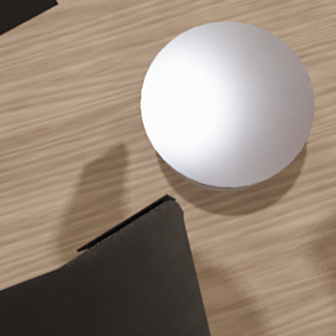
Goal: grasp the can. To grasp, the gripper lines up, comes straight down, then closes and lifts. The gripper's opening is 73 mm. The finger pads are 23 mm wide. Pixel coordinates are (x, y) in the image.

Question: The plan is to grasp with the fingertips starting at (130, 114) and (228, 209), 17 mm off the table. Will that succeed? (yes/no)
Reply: no
